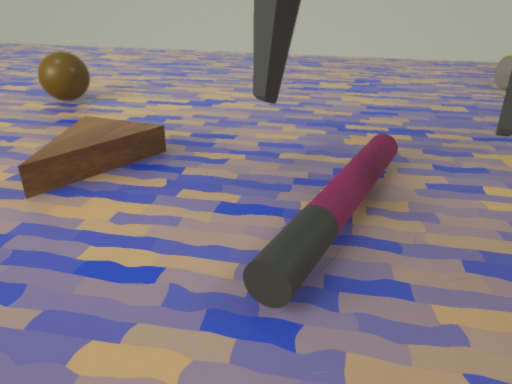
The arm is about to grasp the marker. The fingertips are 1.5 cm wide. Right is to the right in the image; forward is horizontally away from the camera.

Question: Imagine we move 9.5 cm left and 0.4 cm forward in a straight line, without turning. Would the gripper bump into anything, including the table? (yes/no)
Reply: no
